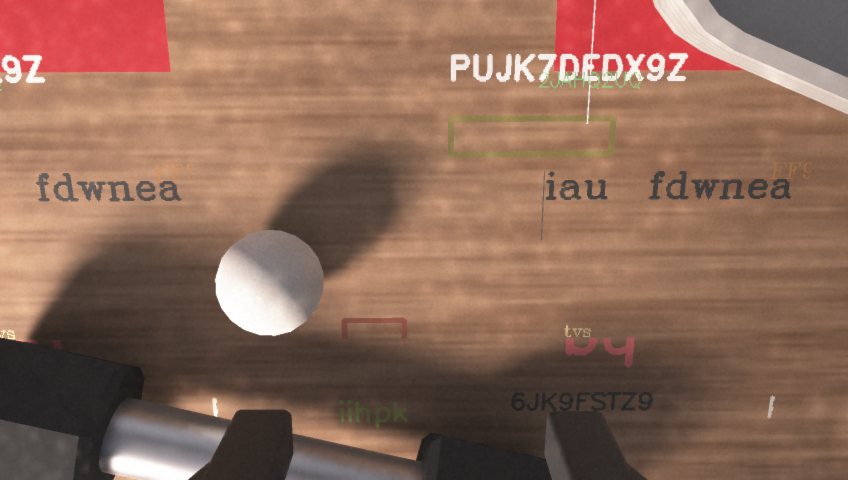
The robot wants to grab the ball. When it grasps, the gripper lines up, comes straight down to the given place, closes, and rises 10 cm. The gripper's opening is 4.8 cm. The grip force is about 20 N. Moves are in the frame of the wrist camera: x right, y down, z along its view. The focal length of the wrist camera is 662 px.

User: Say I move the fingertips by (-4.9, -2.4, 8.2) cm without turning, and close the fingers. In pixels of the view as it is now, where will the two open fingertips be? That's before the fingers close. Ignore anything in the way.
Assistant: (189, 281) and (342, 282)

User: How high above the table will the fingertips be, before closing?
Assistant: 1.7 cm

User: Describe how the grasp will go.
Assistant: It's held firmly, and lifts cleanly.
